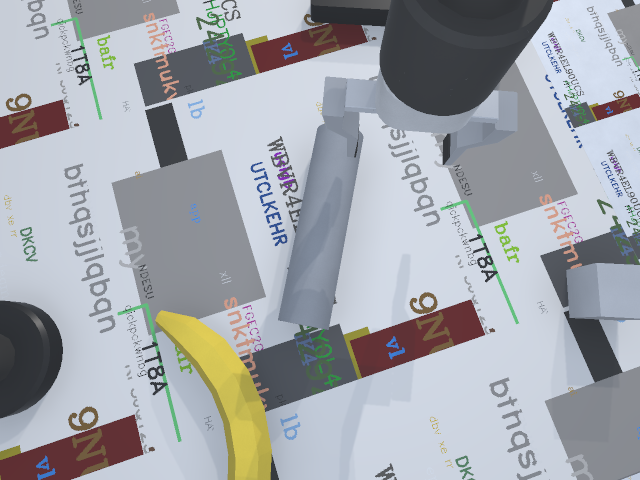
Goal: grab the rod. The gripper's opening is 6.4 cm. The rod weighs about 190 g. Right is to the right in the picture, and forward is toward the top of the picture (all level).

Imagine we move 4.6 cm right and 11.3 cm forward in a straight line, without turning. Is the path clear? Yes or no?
Yes
